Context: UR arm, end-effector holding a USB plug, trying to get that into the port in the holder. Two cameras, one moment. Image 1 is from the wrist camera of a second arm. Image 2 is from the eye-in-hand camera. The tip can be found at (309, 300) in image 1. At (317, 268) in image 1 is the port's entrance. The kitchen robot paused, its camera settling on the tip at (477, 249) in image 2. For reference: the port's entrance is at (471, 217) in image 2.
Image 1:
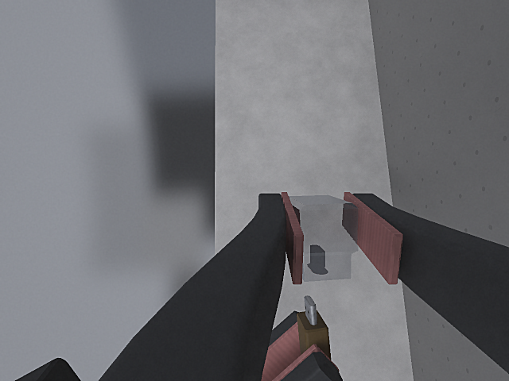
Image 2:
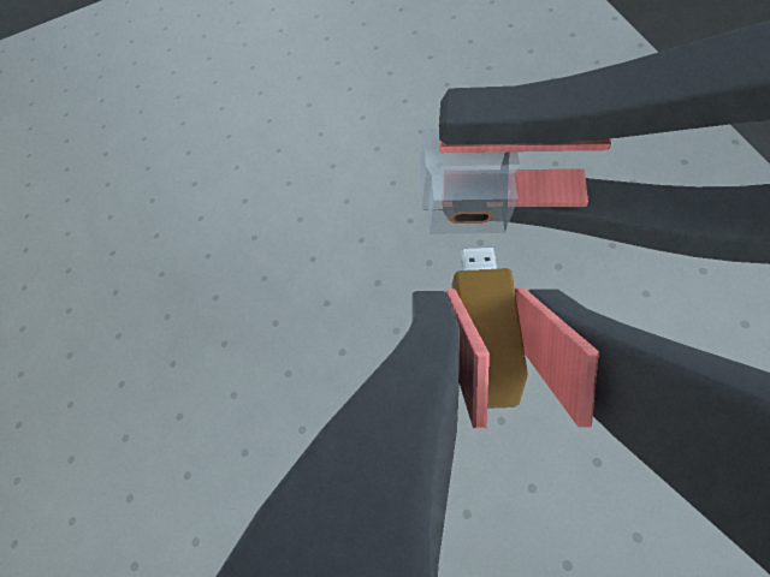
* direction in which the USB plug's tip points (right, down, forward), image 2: [-0.05, -0.93, 0.37]
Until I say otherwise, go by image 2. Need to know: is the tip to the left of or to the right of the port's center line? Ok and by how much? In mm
0.5 mm right
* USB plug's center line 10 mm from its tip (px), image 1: (312, 327)
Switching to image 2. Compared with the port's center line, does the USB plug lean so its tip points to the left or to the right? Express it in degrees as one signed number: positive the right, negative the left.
0
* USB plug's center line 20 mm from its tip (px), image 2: (487, 328)
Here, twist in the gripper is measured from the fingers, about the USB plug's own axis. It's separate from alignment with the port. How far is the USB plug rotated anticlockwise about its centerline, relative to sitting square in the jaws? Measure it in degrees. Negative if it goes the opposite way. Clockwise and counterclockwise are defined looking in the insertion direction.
0
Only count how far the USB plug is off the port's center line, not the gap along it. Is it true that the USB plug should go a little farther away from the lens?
Yes
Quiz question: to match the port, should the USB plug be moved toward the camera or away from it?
Away from it
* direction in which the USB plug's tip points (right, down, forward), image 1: [-0.11, -0.99, -0.09]
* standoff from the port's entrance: 11.4 mm
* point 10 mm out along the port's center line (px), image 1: (317, 296)
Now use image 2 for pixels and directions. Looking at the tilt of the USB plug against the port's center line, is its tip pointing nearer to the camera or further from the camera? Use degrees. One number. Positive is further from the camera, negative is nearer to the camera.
-5
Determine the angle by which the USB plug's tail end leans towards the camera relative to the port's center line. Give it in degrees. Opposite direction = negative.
-5
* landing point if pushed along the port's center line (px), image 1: (309, 268)
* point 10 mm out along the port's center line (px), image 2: (475, 250)
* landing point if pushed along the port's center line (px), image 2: (472, 211)
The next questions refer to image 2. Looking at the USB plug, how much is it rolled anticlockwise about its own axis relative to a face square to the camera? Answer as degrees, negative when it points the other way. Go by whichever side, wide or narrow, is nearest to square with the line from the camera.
-12
